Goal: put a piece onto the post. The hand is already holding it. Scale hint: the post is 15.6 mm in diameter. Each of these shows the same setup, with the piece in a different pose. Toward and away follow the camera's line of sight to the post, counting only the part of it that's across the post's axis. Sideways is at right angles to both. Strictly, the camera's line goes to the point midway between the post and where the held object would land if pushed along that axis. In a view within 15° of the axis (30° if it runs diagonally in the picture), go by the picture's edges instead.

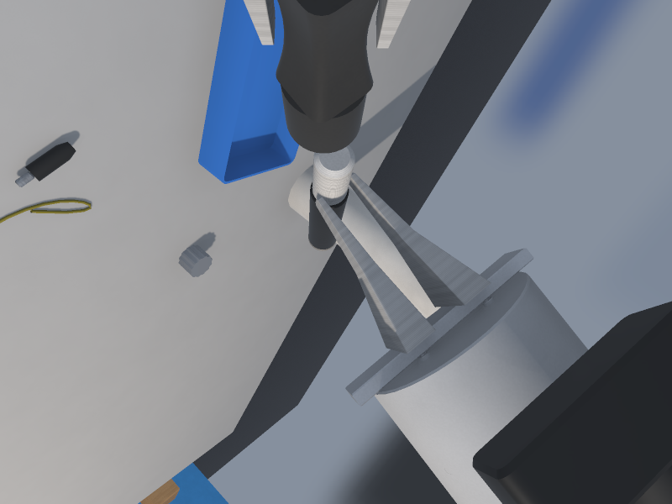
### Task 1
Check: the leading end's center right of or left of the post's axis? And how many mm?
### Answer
left, 5.1 mm

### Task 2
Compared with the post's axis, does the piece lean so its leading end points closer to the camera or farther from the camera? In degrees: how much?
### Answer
farther, 2 degrees

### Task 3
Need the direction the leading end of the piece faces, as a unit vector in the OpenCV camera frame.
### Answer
[-0.03, 0.20, 0.98]

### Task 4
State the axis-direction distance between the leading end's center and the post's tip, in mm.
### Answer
28.1 mm

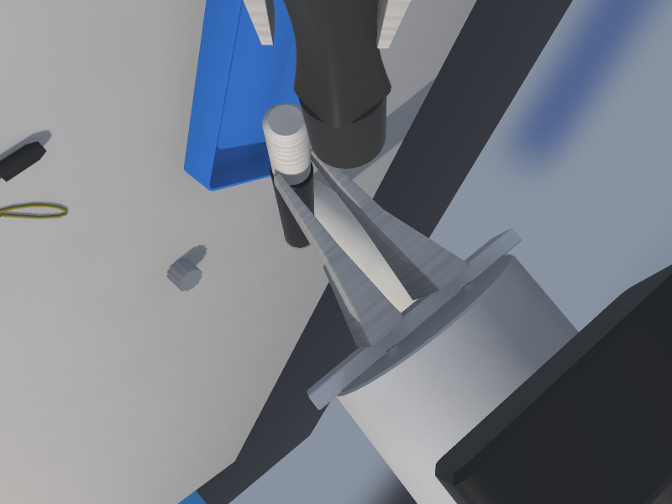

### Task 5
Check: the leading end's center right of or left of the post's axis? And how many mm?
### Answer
right, 19.5 mm

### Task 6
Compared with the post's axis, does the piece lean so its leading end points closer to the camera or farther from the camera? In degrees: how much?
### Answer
closer, 4 degrees

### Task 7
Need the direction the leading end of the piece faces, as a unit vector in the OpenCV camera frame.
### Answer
[0.10, 0.34, 0.93]

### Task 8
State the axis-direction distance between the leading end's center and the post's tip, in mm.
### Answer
8.0 mm

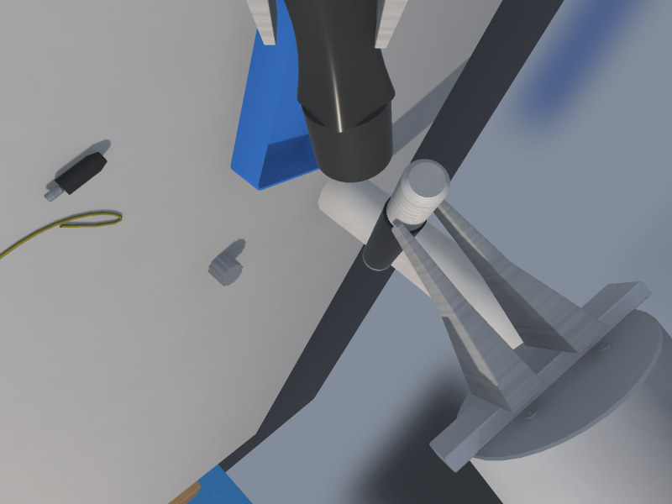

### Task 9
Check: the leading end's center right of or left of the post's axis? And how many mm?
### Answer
left, 23.8 mm

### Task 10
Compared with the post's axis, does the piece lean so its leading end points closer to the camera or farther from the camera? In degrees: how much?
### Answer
closer, 12 degrees

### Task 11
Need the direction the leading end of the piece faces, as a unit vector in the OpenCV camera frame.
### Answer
[0.14, 0.48, 0.86]

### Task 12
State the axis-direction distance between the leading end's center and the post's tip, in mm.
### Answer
6.2 mm
